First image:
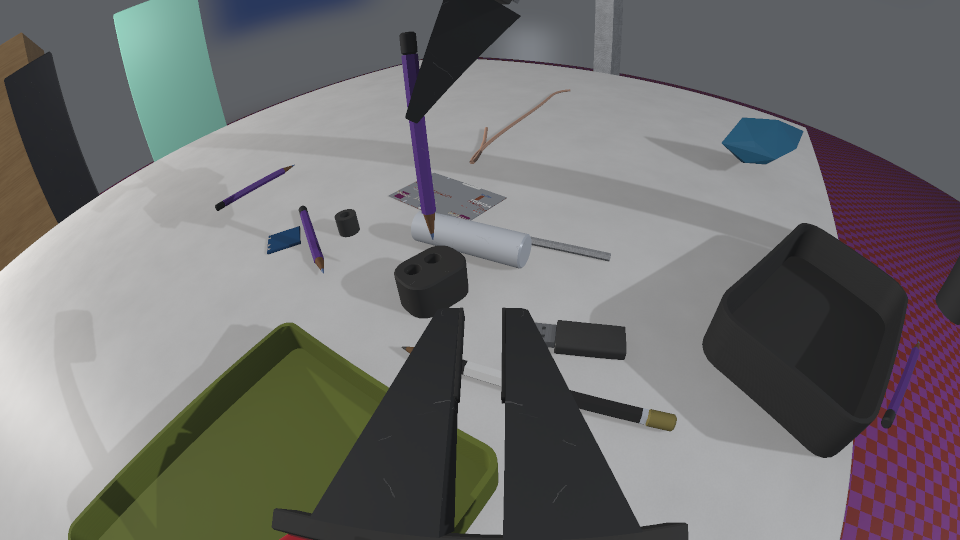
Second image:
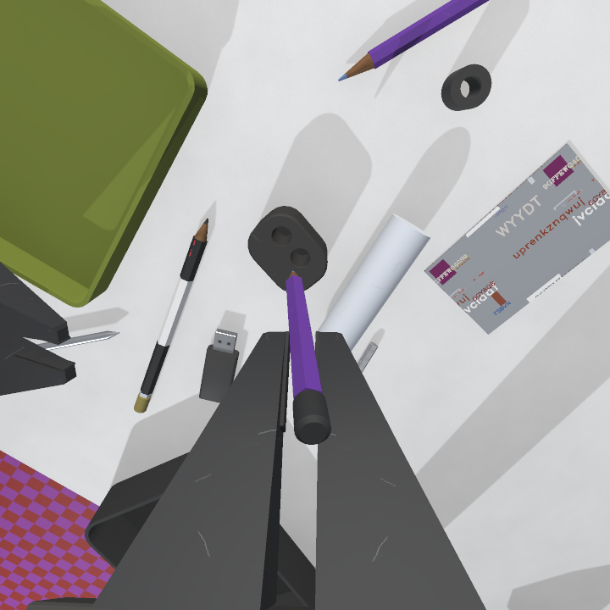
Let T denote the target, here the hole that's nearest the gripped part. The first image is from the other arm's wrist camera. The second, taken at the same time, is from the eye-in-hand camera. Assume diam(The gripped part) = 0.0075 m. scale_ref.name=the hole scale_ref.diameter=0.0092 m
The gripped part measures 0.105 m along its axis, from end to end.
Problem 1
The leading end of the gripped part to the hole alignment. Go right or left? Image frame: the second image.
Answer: right

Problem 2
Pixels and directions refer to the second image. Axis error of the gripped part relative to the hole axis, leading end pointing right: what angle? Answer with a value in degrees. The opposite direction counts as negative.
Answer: -6

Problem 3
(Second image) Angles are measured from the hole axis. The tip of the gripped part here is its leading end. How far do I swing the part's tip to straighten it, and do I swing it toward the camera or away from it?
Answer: 2°, toward the camera

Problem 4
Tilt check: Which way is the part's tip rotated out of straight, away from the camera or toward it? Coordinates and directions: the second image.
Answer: The tip is rotated 2° away from the camera.

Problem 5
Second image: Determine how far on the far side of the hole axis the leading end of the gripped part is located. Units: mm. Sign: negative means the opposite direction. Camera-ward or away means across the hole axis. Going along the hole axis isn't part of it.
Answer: 2.6

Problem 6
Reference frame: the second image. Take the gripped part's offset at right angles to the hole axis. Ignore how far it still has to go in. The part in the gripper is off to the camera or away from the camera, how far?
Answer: Away from the camera, 2.6 mm.
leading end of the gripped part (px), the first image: (432, 239)
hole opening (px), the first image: (432, 258)
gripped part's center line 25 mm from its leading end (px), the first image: (426, 195)
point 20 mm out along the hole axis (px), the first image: (427, 227)
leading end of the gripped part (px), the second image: (293, 271)
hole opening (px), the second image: (300, 257)
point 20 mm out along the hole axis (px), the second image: (297, 271)
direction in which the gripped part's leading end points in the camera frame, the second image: [-0.07, -0.37, 0.93]
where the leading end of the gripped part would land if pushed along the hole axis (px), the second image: (295, 262)
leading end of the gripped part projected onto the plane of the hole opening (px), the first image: (436, 260)

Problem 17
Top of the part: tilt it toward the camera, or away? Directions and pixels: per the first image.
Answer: Toward

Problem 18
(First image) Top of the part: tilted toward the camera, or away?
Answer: Away
